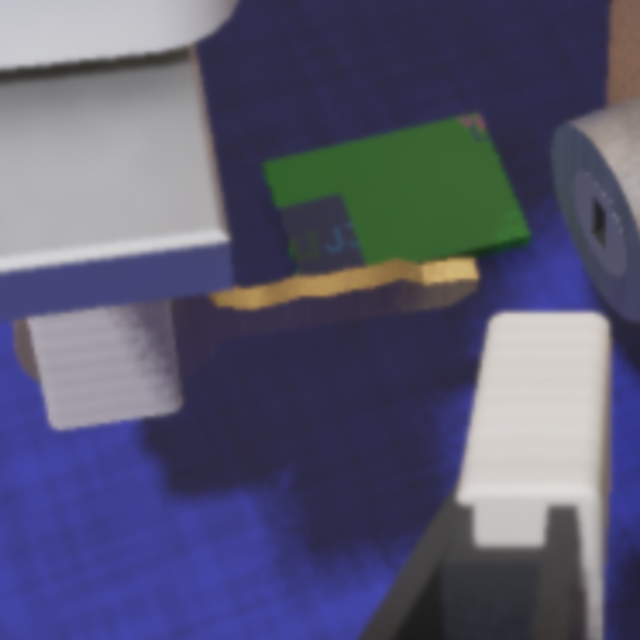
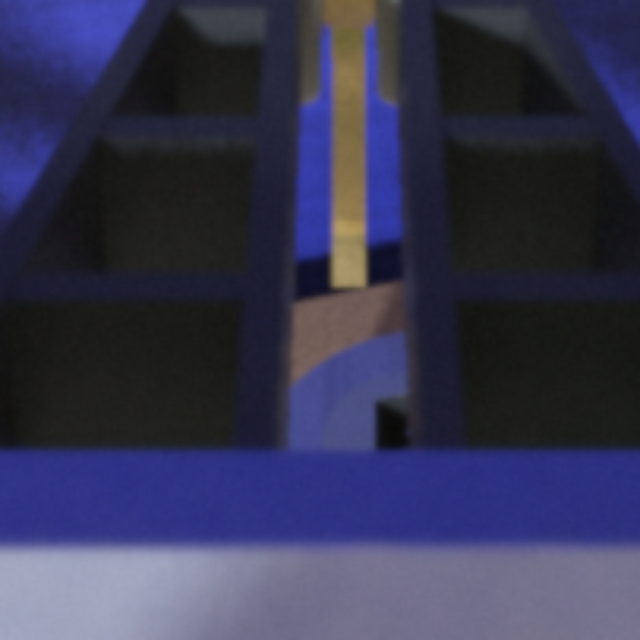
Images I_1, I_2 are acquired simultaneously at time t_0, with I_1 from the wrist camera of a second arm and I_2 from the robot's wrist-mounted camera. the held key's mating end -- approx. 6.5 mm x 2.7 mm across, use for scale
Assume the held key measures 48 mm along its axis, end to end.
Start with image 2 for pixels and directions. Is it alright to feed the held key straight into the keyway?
No. Tilt the held key's tail end 13° to the left and 6° further from the camera, pivoting on its tip. Then slide it straight in.
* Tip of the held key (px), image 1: (474, 274)
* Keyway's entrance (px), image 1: (599, 223)
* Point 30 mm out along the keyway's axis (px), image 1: (349, 323)
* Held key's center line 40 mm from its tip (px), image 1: (94, 327)
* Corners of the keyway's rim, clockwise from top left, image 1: (594, 195), (606, 213), (604, 252), (592, 233)
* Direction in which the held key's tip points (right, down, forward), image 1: [0.96, -0.13, 0.25]
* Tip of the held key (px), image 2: (349, 278)
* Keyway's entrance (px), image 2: (392, 424)
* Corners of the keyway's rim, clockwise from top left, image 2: (375, 399), (407, 393), (409, 449), (375, 455)
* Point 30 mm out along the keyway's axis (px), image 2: (305, 133)
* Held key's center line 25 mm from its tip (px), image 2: (349, 25)
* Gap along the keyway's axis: 15.3 mm
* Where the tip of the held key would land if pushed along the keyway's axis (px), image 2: (392, 423)
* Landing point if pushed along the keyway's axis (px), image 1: (599, 224)
